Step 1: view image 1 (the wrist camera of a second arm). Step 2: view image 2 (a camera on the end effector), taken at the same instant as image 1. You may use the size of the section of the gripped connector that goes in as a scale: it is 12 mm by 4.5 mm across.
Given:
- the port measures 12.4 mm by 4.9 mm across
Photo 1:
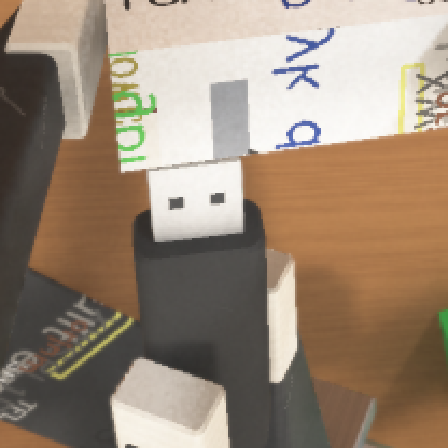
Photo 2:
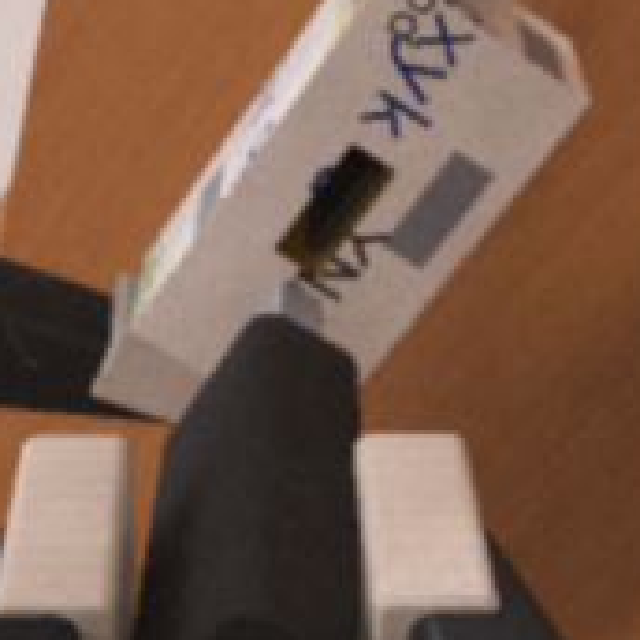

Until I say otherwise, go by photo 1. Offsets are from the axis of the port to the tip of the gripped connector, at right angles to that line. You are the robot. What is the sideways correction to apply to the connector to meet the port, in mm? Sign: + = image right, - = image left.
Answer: +11.3 mm

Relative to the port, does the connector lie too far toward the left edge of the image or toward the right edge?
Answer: It lies too far toward the left edge.

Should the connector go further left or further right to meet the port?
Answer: right

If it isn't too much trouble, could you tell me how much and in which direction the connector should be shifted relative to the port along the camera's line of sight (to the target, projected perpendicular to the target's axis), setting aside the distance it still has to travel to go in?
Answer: 0.8 mm away from the camera

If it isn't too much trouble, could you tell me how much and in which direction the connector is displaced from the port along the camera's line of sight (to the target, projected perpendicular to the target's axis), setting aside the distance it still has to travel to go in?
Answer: 0.8 mm toward the camera
